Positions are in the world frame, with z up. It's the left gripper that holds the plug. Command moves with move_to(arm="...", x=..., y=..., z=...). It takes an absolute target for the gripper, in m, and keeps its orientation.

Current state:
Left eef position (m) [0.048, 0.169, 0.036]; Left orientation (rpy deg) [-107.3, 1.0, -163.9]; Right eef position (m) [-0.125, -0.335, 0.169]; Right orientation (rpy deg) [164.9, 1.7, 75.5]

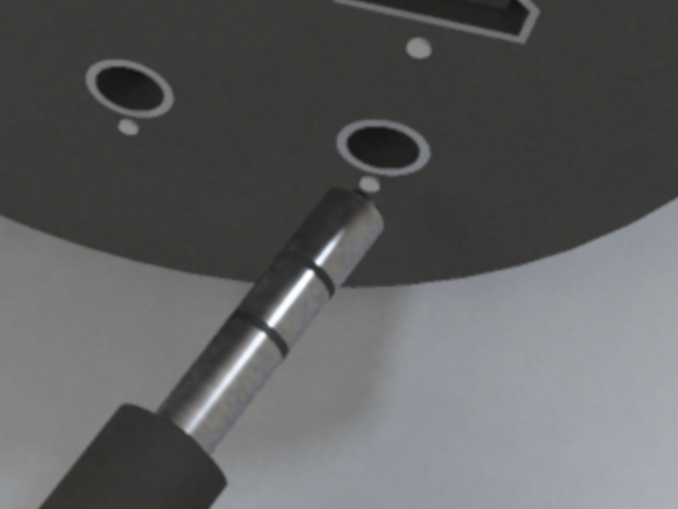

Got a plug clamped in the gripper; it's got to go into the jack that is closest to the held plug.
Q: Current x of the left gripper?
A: 0.048 m
